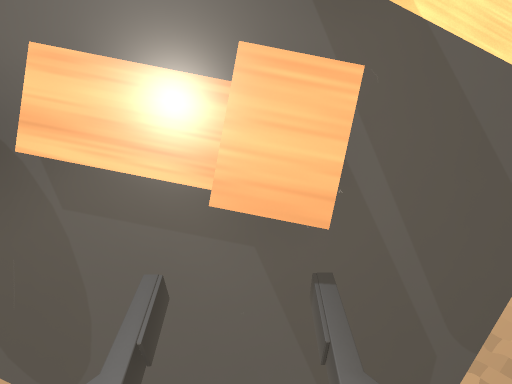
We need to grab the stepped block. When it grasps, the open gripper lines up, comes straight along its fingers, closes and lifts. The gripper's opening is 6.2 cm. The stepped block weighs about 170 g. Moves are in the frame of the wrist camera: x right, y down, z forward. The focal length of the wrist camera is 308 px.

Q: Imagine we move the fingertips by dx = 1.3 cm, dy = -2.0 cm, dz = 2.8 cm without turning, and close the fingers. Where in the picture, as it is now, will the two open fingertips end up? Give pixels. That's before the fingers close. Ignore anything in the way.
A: (207, 232) and (326, 230)

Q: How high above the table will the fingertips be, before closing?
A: 2.0 cm

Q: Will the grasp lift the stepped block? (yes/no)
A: no
